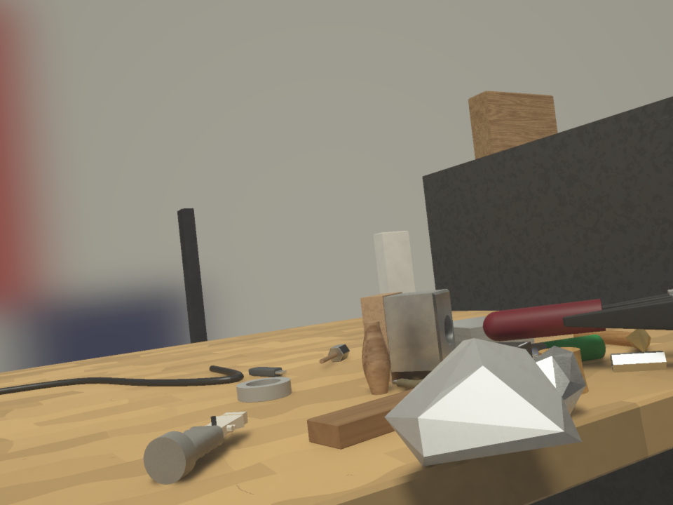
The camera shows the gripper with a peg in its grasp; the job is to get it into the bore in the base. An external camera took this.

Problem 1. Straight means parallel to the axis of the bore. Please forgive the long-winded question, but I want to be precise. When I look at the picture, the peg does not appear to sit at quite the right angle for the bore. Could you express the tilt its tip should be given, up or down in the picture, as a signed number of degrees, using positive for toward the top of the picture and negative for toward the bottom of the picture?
+3°
